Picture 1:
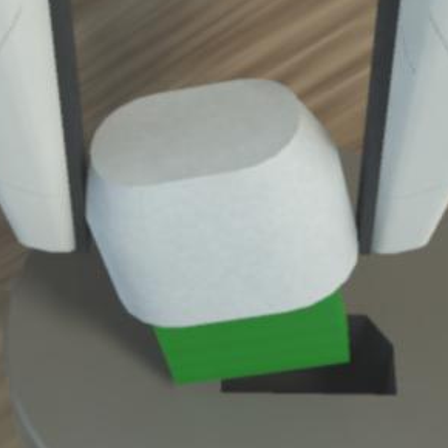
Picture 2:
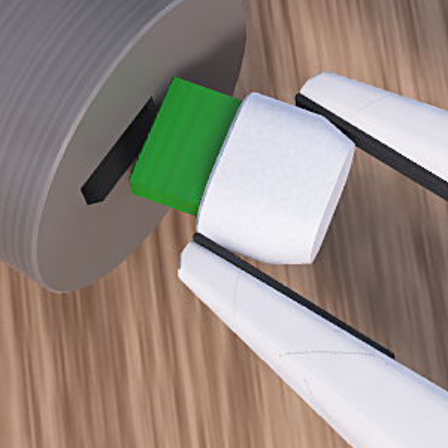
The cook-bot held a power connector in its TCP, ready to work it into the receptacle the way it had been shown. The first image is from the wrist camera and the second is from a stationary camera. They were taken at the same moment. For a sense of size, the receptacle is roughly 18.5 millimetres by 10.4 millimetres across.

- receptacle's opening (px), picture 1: [307, 352]
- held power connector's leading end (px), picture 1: [262, 337]
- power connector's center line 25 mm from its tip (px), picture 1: [206, 168]
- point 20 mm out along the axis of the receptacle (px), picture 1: [317, 235]
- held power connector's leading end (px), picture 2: [152, 139]
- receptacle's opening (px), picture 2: [121, 155]
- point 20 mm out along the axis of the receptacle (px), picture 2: [227, 219]
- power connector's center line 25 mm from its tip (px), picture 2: [303, 193]
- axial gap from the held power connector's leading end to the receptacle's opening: 2 mm
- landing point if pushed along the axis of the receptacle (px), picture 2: [140, 132]
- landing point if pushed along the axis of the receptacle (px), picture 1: [262, 350]

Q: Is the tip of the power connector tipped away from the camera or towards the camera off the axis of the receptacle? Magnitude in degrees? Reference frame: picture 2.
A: towards, 9 degrees

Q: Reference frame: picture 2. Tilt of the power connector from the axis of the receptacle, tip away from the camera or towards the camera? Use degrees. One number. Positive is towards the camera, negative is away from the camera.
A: 9

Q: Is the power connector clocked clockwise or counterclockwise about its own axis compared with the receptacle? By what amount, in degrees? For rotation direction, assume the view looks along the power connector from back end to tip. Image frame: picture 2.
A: counterclockwise, 1 degree

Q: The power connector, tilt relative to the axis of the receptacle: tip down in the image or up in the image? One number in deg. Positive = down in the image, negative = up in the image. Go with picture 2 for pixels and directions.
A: 11

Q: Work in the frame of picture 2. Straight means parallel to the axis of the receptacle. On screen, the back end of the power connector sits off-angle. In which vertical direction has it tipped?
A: Up

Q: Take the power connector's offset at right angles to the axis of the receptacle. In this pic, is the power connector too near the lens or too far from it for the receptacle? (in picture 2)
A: Too far
